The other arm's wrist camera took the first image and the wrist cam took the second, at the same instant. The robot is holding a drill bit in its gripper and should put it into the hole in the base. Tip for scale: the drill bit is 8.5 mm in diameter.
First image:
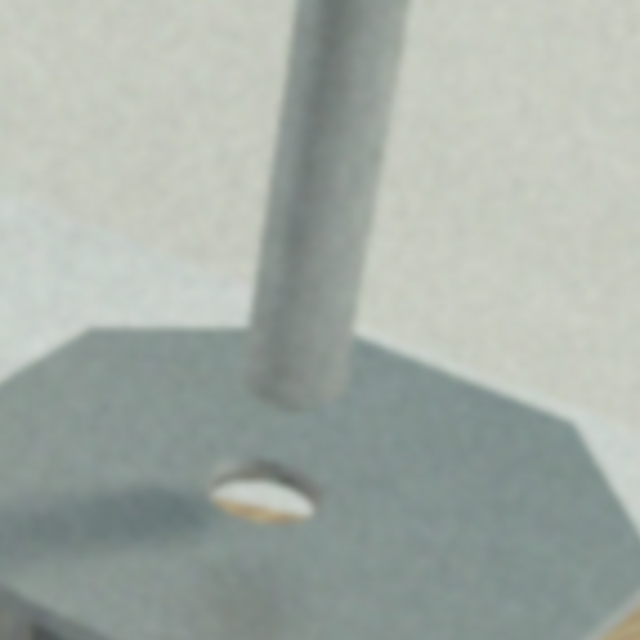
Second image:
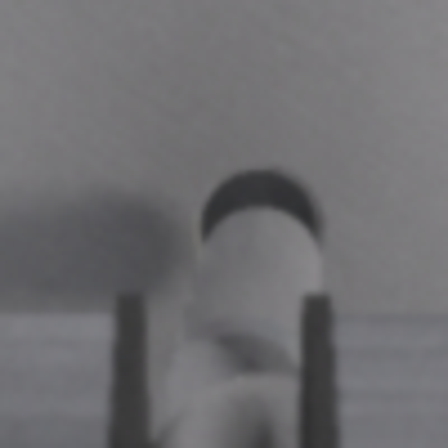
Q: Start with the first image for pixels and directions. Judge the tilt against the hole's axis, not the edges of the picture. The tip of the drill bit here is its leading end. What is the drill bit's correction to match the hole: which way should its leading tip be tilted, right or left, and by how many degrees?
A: Left, 2 degrees
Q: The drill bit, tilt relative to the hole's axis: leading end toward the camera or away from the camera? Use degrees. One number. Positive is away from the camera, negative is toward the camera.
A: 1
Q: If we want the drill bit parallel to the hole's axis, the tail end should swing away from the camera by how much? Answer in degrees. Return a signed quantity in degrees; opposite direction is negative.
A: 1
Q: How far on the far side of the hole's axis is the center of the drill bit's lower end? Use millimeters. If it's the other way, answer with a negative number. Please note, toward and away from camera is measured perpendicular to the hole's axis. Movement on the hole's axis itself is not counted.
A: -0.8
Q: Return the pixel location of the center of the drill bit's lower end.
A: (290, 390)
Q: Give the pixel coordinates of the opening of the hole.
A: (264, 490)
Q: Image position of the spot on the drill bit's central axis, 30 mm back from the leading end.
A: (344, 55)
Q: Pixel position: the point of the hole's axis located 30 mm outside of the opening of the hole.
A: (328, 173)
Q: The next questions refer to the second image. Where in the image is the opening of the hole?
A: (258, 229)
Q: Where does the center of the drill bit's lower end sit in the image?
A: (260, 265)
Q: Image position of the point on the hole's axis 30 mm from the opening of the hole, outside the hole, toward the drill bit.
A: (265, 302)
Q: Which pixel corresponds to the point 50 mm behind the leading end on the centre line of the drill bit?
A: (237, 432)
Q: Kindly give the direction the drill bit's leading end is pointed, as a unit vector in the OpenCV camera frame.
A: [0.04, -0.15, 0.99]
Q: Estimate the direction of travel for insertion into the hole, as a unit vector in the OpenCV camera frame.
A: [0.00, -0.15, 0.99]
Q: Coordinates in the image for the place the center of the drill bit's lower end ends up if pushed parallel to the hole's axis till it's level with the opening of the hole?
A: (258, 241)
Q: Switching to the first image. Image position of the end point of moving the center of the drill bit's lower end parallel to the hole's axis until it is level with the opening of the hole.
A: (269, 496)
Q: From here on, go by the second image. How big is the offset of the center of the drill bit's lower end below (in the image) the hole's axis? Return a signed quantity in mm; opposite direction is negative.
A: 1.0
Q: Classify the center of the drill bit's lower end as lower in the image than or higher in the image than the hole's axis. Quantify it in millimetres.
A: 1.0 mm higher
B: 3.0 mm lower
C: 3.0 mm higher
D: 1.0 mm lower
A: D
